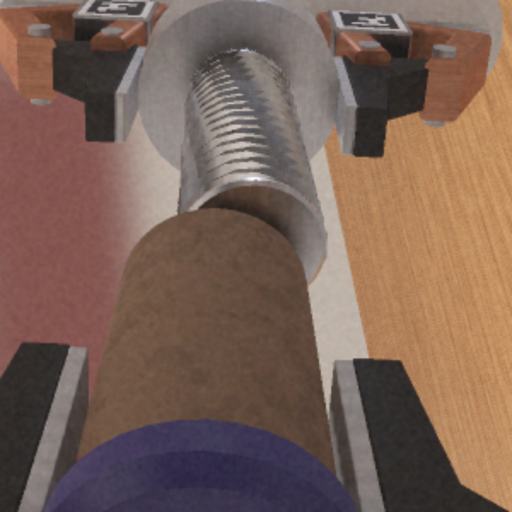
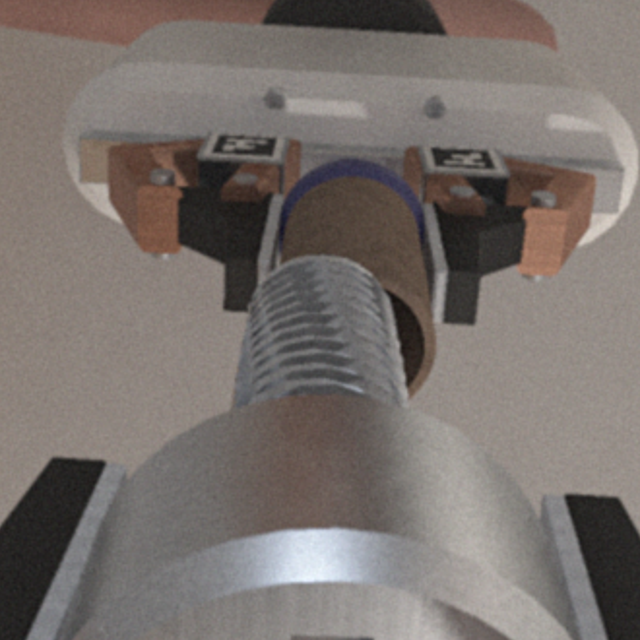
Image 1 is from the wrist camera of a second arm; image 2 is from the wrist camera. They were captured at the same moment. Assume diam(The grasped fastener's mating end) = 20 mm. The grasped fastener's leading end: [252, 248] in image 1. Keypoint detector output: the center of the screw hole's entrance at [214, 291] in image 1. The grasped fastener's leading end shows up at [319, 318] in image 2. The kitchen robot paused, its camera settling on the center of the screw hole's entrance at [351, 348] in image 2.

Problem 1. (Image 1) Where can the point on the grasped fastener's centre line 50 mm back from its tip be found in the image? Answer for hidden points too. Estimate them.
[239, 103]

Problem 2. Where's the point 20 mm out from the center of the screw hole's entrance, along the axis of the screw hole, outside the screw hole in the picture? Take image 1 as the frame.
[217, 219]

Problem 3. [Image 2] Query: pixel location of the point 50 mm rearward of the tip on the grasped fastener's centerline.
[320, 577]

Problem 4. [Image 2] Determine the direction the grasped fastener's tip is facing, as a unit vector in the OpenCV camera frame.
[-0.03, -0.28, 0.96]

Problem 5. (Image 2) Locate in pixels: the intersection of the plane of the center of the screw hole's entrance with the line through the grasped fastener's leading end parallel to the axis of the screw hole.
[320, 312]

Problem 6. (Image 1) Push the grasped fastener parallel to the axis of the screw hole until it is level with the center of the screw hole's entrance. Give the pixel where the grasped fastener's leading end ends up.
[252, 256]

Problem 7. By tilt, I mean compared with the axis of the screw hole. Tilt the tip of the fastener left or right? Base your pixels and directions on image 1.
Left

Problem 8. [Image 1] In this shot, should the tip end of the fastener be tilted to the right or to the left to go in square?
It should be tilted to the left.

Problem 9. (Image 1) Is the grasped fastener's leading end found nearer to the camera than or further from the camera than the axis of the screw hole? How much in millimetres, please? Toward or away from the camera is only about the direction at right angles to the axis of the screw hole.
nearer, 5 mm

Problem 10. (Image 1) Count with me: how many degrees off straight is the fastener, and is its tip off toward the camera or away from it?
3 degrees, away from the camera.

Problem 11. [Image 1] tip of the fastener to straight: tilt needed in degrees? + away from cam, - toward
-3°

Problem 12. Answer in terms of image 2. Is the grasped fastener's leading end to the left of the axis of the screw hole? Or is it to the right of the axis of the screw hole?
left

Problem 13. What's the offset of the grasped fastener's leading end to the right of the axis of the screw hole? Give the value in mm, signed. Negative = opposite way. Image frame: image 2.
-4

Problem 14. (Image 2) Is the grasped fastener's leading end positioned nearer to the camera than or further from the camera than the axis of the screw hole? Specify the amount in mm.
nearer, 5 mm

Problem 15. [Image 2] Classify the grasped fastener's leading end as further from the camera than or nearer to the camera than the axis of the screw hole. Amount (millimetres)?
nearer, 5 mm
